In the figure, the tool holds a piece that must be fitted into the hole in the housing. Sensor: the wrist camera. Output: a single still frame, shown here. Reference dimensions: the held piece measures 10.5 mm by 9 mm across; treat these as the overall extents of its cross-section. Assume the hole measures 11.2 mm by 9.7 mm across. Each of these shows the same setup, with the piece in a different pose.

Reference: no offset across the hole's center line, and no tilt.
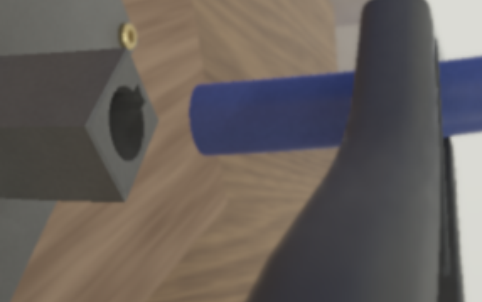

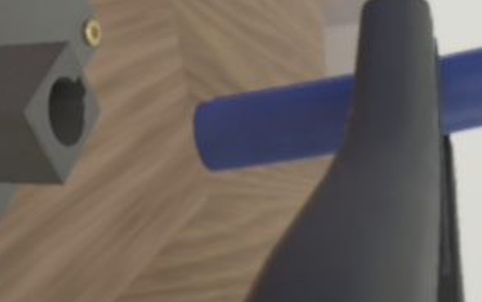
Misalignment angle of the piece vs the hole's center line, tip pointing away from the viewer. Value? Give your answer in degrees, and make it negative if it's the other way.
1.9
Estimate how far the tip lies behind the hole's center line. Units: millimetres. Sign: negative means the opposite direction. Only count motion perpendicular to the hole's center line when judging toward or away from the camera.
-2
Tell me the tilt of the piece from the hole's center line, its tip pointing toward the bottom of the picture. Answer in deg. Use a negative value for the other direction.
4.7

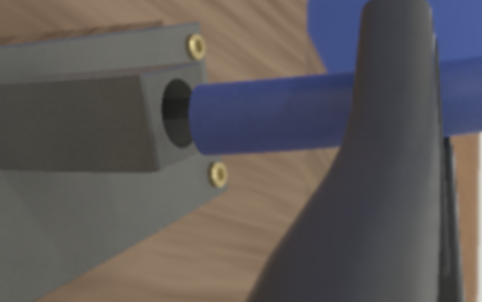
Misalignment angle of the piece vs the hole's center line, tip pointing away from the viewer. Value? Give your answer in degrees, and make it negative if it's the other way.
-8.6
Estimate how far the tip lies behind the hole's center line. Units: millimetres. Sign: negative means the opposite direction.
-8
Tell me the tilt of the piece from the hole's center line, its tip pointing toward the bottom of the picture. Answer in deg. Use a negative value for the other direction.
-0.4

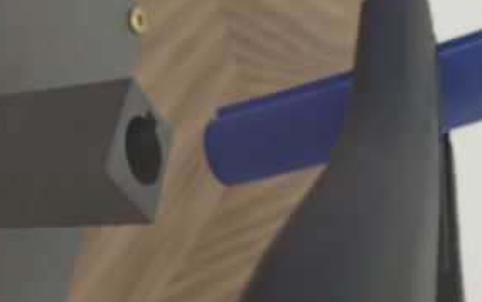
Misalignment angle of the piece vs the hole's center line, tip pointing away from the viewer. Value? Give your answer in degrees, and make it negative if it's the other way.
5.6
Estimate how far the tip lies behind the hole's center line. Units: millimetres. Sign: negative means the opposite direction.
-1
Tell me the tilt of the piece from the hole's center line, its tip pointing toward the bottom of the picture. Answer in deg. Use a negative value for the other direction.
5.9

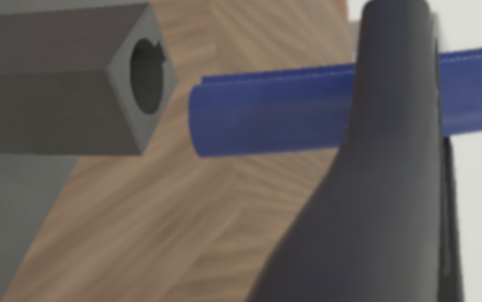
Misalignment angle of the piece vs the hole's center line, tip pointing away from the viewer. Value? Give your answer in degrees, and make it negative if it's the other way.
-5.3
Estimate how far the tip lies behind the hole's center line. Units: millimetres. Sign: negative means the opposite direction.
-2
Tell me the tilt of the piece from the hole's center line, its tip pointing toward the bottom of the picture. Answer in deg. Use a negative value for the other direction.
0.8

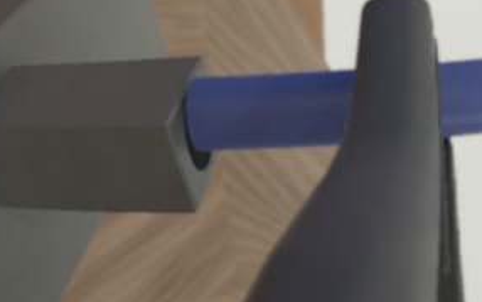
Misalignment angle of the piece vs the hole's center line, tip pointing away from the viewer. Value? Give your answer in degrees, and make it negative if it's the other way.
-4.0
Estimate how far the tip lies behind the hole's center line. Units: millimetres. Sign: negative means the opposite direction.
-2
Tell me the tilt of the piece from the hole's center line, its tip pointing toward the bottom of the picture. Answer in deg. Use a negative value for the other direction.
-1.2

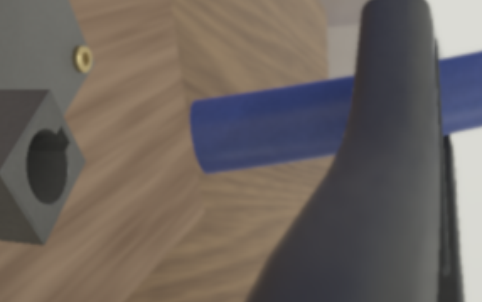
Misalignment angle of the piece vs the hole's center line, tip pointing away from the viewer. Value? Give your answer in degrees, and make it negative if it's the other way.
-7.1
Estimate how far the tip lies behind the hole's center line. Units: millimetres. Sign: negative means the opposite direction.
1
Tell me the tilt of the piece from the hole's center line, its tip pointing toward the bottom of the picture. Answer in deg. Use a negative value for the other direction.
6.2

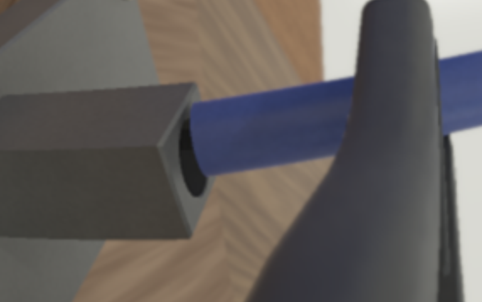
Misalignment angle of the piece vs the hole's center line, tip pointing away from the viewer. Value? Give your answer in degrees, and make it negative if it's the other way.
-6.4
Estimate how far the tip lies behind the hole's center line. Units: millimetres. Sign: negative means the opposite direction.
-1
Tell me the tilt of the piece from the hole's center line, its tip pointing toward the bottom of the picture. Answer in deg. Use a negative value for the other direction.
4.2
